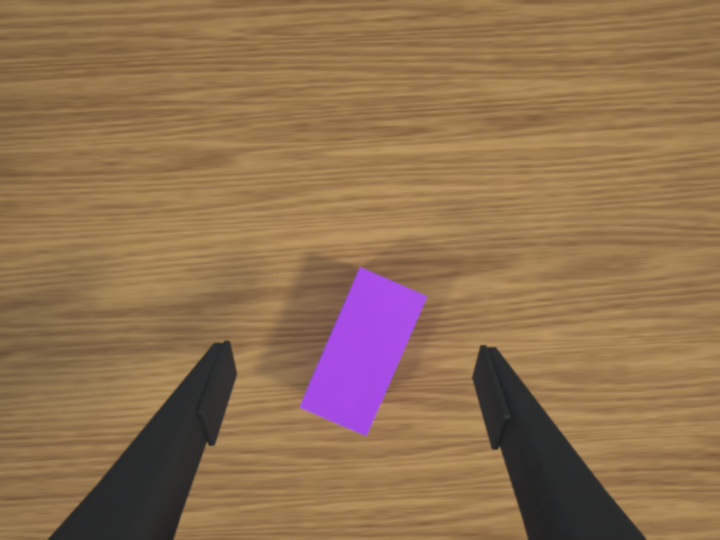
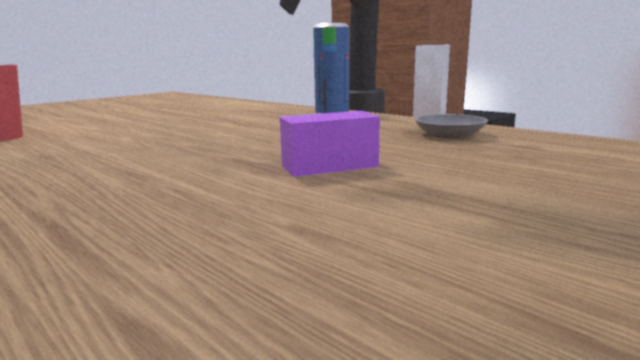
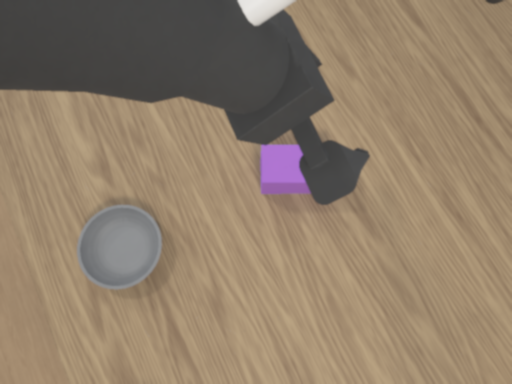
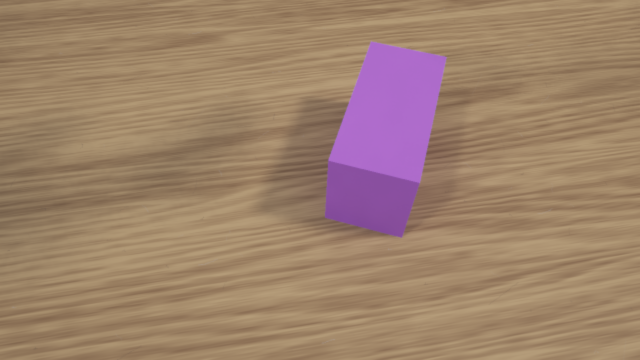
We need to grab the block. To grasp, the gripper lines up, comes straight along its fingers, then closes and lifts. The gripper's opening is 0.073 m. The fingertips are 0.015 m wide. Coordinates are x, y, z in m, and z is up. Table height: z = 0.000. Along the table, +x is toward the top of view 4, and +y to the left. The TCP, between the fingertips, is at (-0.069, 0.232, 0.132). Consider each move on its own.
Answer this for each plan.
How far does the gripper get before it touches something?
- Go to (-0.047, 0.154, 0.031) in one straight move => About 0.107 m
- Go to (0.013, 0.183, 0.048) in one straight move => All the way
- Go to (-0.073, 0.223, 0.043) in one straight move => All the way
